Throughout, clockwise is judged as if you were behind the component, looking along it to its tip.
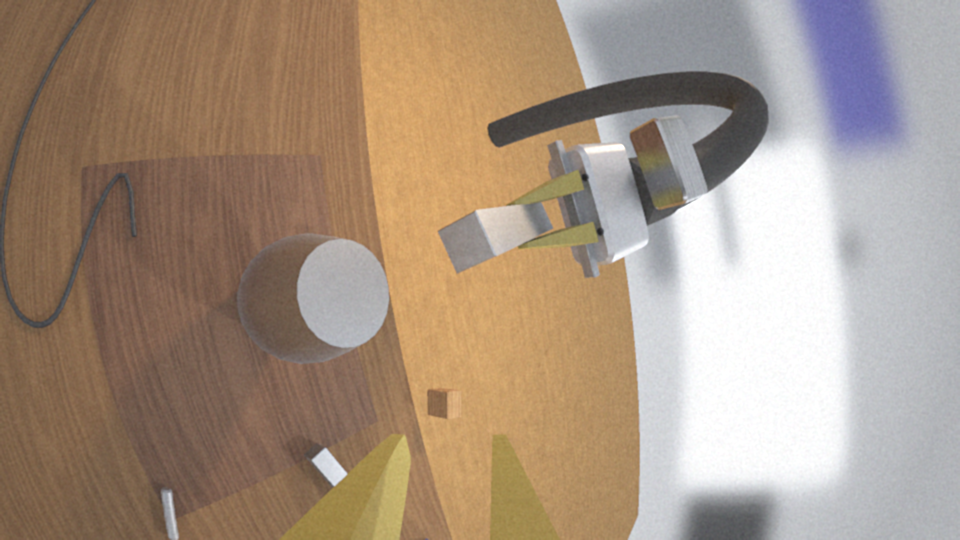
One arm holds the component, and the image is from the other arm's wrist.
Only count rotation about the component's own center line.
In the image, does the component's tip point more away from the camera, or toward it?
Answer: toward

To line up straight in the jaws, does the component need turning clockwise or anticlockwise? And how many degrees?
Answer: anticlockwise, 9°
